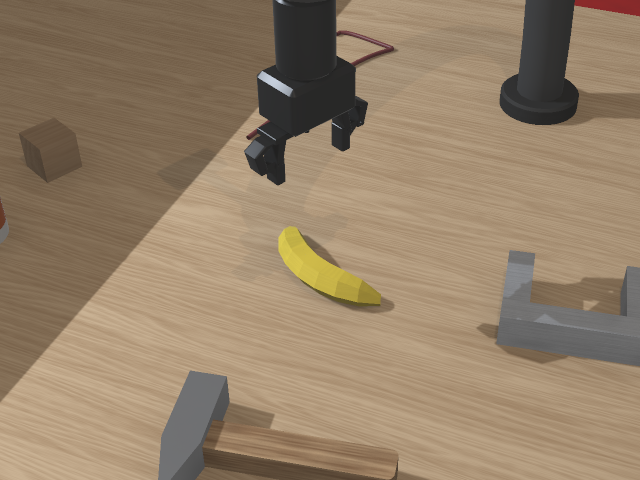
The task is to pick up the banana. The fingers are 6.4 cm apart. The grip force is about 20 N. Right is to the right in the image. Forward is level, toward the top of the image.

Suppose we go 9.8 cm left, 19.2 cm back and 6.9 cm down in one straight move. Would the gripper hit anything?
No
